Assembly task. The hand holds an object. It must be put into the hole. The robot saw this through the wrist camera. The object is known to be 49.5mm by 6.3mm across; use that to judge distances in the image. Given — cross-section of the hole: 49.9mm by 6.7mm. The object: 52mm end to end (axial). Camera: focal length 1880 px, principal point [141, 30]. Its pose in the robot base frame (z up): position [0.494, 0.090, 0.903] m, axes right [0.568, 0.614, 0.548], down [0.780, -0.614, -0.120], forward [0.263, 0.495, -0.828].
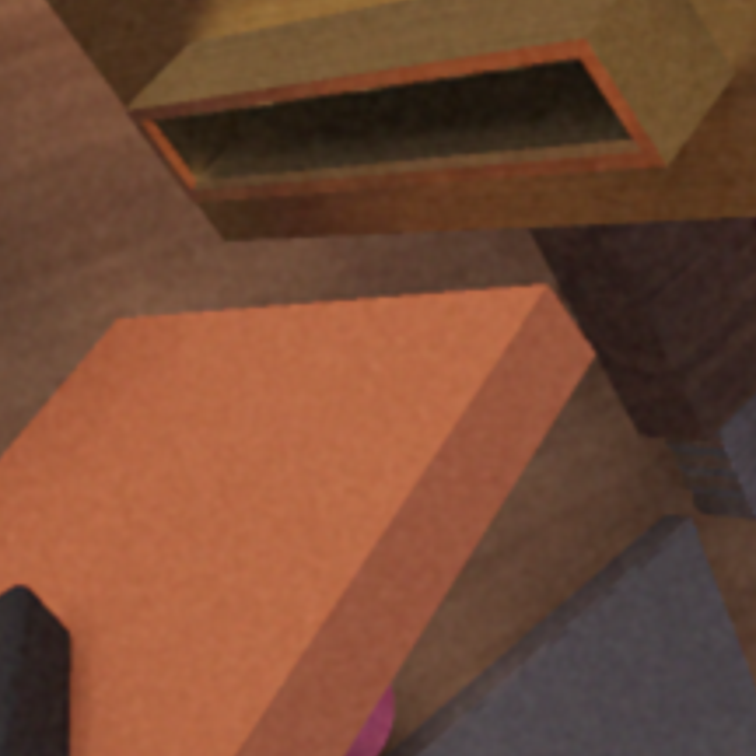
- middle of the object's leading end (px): [327, 332]
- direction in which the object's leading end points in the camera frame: [0.57, -0.60, 0.56]
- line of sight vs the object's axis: 59°
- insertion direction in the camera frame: [0.61, -0.61, 0.50]
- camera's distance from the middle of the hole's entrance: 14.3 cm
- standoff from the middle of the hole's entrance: 8.3 mm
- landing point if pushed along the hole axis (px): [385, 260]
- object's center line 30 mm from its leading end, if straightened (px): [85, 629]

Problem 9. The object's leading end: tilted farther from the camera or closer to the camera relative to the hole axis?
farther

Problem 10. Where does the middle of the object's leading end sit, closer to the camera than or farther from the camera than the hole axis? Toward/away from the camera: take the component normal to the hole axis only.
farther

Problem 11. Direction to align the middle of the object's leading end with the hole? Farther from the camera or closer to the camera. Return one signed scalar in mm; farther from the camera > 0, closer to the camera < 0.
-11.8

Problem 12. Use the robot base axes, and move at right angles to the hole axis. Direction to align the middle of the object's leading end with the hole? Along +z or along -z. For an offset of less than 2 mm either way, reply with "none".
+z

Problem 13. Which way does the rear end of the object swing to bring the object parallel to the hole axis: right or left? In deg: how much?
left, 2°

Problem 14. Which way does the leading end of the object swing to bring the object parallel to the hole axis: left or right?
right

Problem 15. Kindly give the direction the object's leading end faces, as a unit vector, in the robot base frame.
[0.00, 1.00, -0.08]

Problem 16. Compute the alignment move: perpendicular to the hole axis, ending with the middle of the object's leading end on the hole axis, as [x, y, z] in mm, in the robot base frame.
[-12.6, 0.0, 6.8]

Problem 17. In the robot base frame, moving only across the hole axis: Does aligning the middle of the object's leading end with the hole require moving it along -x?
yes
